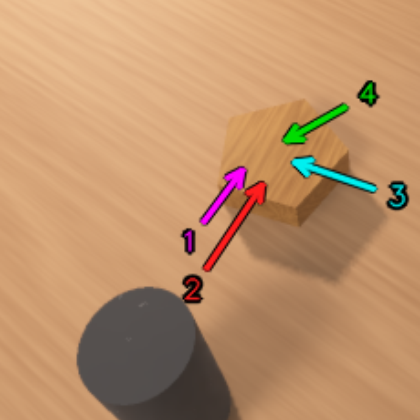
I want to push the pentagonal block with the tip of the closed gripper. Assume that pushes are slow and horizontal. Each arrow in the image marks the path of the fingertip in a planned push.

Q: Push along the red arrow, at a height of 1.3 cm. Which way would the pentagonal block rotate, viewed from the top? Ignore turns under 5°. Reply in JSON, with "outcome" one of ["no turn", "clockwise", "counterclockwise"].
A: {"outcome": "no turn"}
